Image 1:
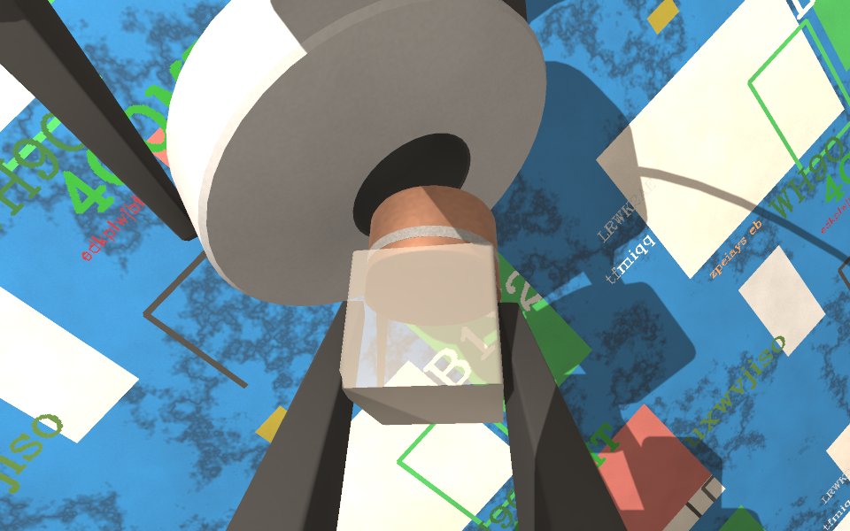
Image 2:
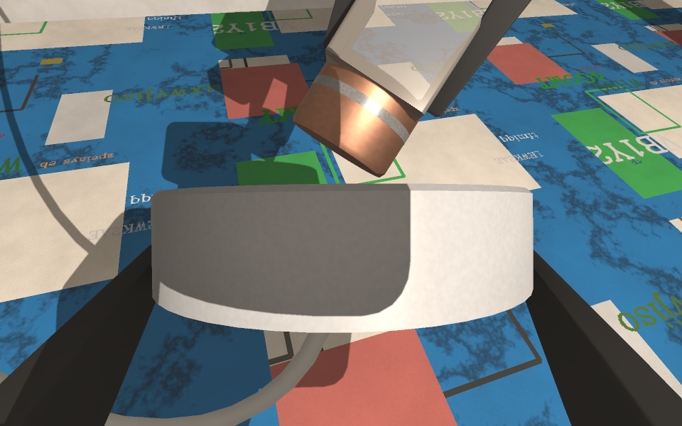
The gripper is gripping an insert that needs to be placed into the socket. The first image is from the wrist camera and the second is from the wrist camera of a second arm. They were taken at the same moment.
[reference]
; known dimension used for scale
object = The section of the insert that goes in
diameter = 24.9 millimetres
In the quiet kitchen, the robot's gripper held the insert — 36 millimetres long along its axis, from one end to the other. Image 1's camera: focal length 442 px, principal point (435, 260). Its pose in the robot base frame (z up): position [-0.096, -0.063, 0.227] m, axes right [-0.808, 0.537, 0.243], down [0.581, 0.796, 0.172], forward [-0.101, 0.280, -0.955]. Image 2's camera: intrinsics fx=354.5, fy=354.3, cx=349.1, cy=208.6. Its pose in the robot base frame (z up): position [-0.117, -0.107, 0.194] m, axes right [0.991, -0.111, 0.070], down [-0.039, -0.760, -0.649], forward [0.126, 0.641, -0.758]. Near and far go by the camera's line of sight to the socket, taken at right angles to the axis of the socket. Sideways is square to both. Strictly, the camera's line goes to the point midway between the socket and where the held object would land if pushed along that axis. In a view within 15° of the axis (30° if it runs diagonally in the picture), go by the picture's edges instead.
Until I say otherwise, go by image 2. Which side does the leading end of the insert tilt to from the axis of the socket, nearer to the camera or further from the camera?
further
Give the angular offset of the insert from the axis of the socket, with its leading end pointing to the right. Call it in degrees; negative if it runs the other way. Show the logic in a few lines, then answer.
Leading end at (336, 150)
30 mm back along its center line: (406, 38)
If it were straight, that would be at (335, 20)
The difference has a component of 70.2 px to the right
At about 4.33 px/mm, that's 70.2 / 4.33 = 16.2 mm
Its back end leans asin(16.2 / 30) = 33° that way, so its leading end points to the left
Answer: -33
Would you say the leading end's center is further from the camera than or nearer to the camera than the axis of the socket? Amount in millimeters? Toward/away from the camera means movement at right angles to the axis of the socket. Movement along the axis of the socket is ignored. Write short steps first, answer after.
Image 2: leading end at (336, 150), socket at (330, 193)
Image 1: leading end at (433, 223), socket at (414, 190)
Let g be the gap along the axis, d the offset away from image 2's camera, and s the offset to the right in image 2
s ≈ 1.5 mm
In image 2 it looks 10.2 mm out along the axis: 1.0 g - 0.03 d = 10.2
In image 1 it looks 7.5 mm out along the axis: 0.83 g + 0.54 d - 0.14 s = 7.5
Solving: g = 10.2 mm, d = -1.3 mm
Answer: nearer, 1.3 mm
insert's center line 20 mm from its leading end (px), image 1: (432, 314)
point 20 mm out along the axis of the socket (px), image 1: (467, 257)
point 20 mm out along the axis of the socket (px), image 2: (329, 109)
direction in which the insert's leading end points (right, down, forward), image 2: [-0.53, 0.84, 0.06]
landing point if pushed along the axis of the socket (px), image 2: (337, 193)
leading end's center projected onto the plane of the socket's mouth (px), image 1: (407, 190)
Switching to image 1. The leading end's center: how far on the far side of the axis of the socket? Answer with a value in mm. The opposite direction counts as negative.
-1.7
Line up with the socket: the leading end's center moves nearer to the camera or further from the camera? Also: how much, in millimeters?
further, 1.7 mm
